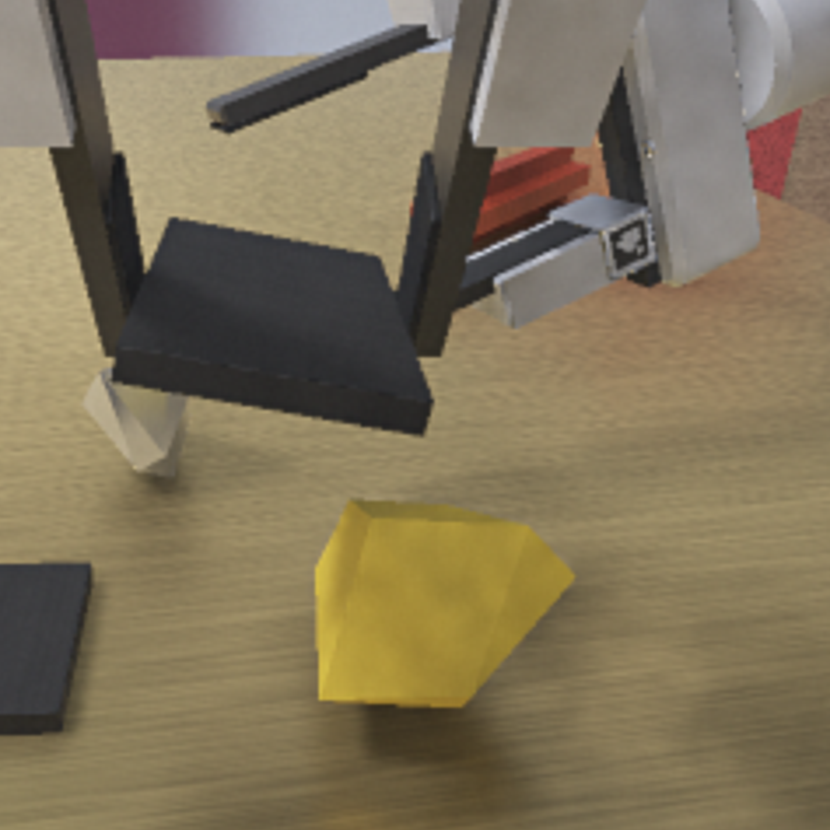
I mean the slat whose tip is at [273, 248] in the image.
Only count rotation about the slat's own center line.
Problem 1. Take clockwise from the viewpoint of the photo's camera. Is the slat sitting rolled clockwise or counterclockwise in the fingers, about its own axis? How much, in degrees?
11° clockwise
